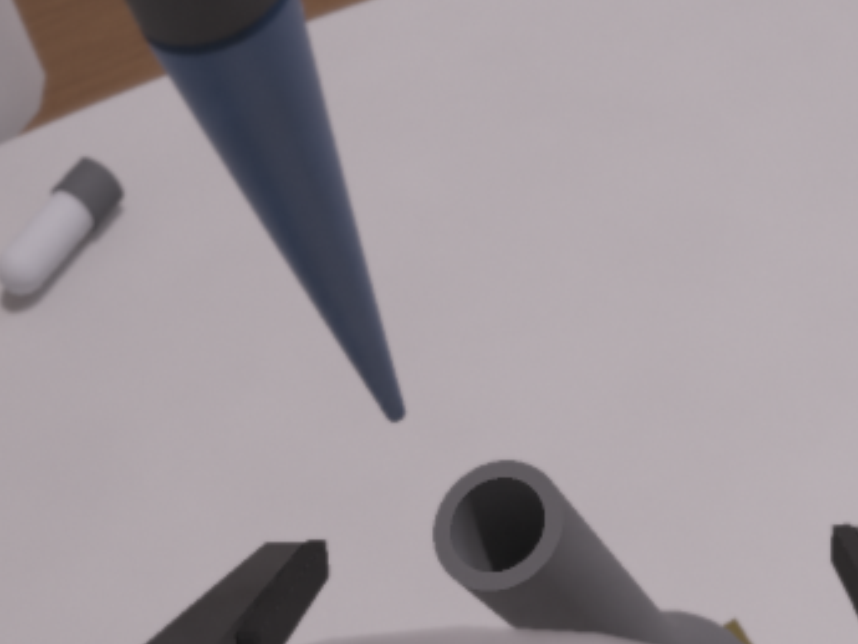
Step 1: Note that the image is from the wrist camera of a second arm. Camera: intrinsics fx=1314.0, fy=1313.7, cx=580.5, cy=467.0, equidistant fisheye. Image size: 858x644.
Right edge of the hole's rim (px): x=545, y=518
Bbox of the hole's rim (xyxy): [450, 477, 544, 572]
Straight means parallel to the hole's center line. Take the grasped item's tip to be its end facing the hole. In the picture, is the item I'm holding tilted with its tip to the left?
Yes
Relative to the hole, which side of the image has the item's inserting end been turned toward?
Left
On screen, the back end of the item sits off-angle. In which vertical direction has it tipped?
Up
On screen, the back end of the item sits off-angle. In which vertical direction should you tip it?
Down
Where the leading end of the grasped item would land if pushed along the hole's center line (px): x=505, y=524
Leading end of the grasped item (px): x=395, y=413
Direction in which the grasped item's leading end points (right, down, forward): [0.09, 0.44, 0.89]
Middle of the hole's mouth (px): x=497, y=524
